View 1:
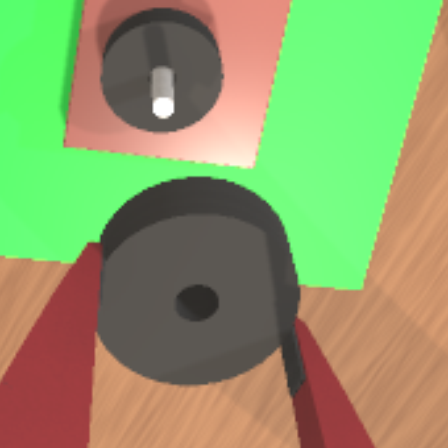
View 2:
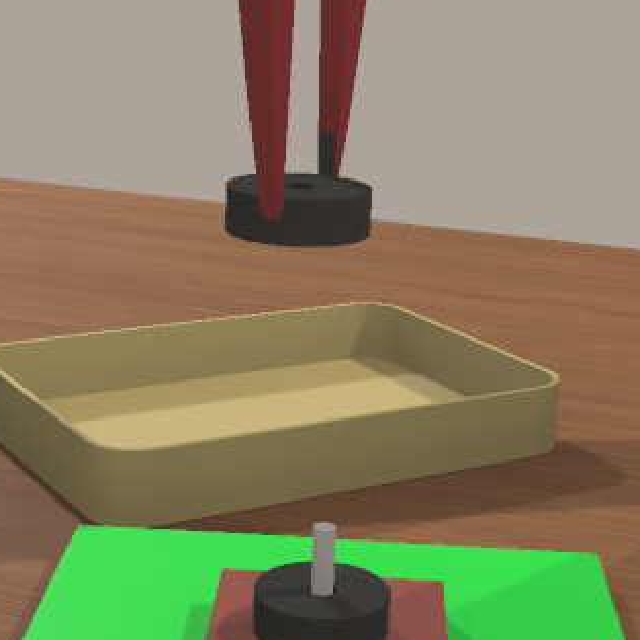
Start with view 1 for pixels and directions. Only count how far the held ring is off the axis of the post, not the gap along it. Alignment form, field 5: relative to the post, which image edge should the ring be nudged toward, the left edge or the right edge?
Left edge
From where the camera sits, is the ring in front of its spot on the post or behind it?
in front
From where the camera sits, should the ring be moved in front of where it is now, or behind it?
behind
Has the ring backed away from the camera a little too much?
No
